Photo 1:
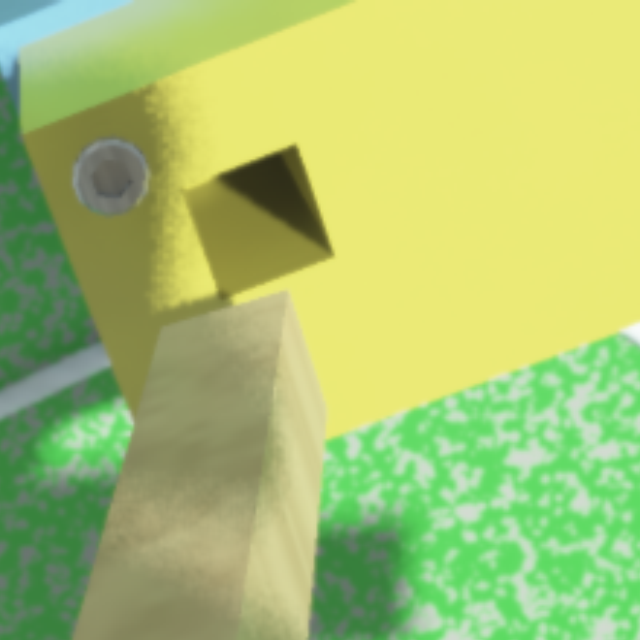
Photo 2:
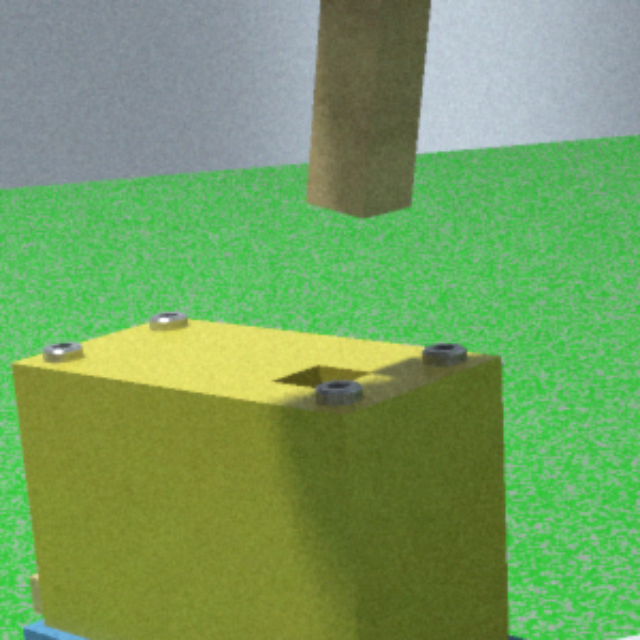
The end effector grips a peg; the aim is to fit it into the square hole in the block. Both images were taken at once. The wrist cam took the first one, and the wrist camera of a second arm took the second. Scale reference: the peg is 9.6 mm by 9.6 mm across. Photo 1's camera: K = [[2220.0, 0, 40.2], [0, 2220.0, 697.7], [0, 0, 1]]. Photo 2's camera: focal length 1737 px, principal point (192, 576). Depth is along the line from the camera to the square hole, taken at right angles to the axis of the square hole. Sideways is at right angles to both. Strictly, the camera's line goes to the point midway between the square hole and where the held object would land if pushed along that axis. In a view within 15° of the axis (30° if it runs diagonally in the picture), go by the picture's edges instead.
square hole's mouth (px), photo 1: (258, 222)
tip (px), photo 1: (244, 368)
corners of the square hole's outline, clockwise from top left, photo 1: (179, 188), (297, 142), (335, 257), (220, 300)
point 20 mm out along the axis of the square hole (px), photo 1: (286, 288)
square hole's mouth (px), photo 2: (322, 377)
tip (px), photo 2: (358, 204)
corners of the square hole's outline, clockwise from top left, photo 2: (269, 381), (318, 365), (374, 372), (326, 389)
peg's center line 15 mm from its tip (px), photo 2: (368, 86)
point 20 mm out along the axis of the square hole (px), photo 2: (312, 227)
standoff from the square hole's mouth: 22 mm
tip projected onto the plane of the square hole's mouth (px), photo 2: (367, 374)
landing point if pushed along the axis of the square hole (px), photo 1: (218, 287)

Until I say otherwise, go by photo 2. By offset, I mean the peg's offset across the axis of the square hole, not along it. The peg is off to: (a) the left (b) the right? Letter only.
b

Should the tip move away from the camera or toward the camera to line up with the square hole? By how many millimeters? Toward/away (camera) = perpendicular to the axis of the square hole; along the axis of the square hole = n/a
0 mm

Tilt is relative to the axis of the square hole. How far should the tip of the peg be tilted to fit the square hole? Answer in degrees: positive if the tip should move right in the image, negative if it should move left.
+8°

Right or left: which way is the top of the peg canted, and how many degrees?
Right, 8 degrees

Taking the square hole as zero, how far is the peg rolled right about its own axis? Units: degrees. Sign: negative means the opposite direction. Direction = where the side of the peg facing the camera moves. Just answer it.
-1

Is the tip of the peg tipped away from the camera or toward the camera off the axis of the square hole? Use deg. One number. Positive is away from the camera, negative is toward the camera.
6

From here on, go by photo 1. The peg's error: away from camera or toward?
Away from the camera.

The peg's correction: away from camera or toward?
Toward the camera.
